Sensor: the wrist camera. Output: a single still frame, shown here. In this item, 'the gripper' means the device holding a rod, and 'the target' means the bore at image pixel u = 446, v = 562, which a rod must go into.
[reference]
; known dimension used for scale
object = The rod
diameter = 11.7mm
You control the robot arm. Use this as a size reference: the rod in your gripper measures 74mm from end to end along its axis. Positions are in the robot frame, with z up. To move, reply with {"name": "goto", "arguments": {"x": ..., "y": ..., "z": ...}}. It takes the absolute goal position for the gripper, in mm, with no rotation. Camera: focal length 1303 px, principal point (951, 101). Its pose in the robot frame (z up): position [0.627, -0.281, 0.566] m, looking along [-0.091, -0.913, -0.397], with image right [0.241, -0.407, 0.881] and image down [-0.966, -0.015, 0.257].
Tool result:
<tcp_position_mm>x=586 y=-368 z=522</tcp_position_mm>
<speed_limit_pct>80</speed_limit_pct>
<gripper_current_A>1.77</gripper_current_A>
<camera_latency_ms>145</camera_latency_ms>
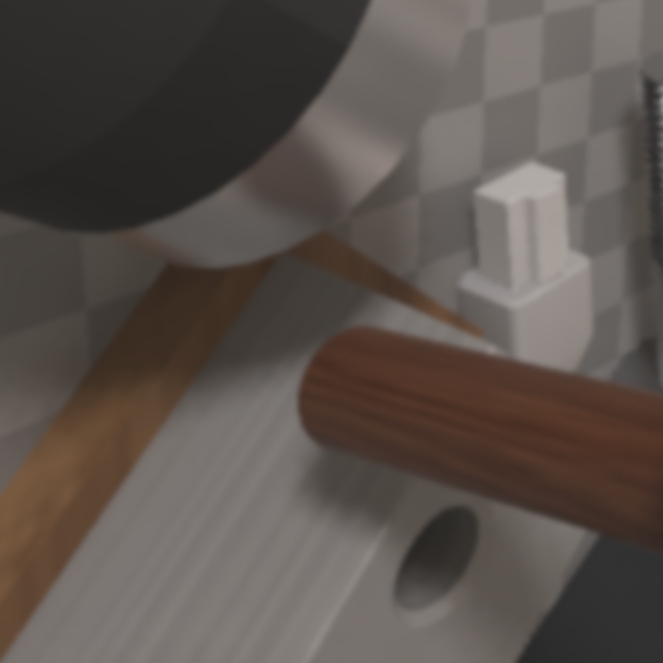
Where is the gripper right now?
x=586 y=-368 z=522

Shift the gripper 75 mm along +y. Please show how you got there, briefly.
Now at x=586 y=-368 z=522
Move by x=0 y=75 z=0
x: 586 + 0 = 586
y: -368 + 75 = -293
z: 522 + 0 = 522
So: {"name": "goto", "arguments": {"x": 586, "y": -293, "z": 522}}

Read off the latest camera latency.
145 ms
